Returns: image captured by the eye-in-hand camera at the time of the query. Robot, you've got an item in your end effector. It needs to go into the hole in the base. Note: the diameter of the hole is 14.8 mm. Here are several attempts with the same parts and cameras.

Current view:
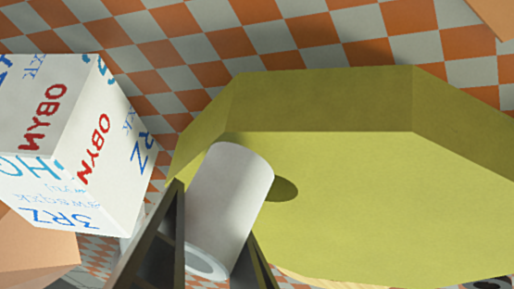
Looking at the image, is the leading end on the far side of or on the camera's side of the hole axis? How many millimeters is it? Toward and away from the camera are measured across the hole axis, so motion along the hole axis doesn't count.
camera's side, 14.9 mm
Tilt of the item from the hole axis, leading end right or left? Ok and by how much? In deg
right, 13°
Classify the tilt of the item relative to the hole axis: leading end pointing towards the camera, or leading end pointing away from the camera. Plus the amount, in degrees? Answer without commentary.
away, 1°
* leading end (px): (240, 164)
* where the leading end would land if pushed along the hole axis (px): (243, 150)

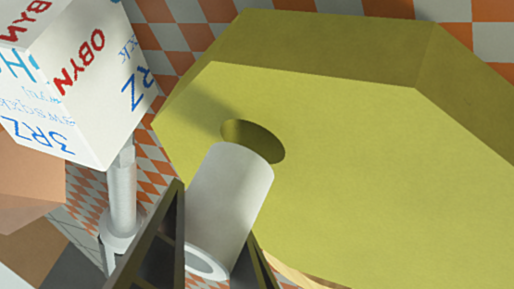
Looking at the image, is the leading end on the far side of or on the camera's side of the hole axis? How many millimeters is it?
0.0 mm
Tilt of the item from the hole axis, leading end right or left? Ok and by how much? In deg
0°
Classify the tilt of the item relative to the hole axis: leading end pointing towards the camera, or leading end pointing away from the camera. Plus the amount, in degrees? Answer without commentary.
0°
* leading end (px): (240, 164)
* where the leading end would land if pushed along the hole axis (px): (252, 142)

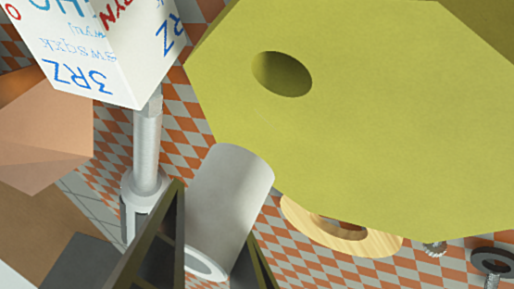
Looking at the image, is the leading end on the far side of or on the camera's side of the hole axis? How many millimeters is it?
far side, 1.0 mm
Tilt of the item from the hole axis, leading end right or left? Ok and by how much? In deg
right, 1°
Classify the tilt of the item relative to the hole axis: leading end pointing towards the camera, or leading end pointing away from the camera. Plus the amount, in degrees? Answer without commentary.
towards, 1°
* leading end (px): (241, 165)
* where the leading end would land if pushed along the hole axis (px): (284, 79)

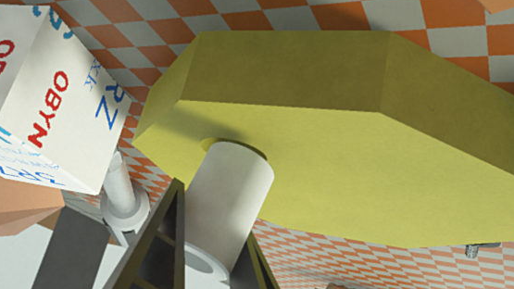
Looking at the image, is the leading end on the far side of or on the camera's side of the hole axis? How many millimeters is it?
camera's side, 5.0 mm
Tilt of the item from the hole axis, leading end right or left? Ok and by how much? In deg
right, 12°
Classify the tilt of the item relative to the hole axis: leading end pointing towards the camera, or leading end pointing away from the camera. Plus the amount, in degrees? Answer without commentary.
away, 10°
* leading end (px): (240, 164)
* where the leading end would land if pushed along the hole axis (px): (245, 146)

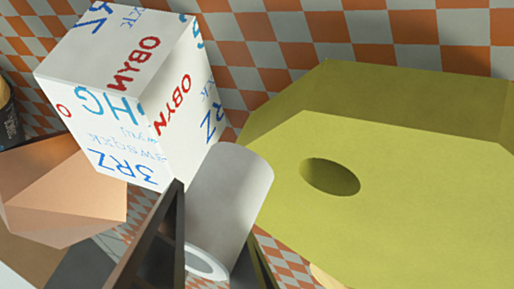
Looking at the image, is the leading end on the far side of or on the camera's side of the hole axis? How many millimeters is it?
camera's side, 12.8 mm
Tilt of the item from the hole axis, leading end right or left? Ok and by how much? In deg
0°
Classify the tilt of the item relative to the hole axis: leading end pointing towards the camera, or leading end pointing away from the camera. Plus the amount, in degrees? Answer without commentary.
0°
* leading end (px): (240, 164)
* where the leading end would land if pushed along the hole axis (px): (265, 116)

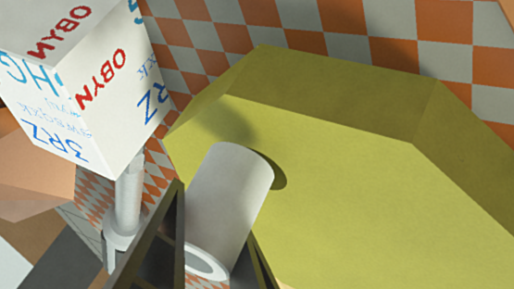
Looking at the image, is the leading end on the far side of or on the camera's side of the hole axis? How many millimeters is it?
camera's side, 8.0 mm
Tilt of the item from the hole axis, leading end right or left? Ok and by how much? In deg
left, 4°
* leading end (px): (240, 164)
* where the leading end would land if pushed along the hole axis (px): (252, 145)

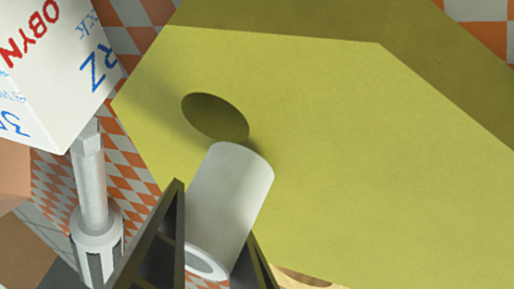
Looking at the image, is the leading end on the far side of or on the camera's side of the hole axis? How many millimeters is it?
far side, 6.8 mm
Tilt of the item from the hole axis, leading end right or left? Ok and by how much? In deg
0°
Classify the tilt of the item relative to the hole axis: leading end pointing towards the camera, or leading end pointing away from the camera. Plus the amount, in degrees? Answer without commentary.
towards, 2°
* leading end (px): (240, 164)
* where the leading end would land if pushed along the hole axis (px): (245, 155)

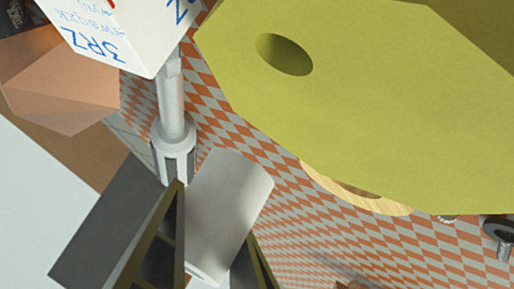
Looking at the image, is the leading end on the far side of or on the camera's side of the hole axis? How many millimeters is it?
camera's side, 3.8 mm
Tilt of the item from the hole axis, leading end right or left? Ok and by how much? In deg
0°
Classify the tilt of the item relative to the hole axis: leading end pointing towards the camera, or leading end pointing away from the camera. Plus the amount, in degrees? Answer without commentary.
0°
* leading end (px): (242, 167)
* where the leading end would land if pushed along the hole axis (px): (305, 58)
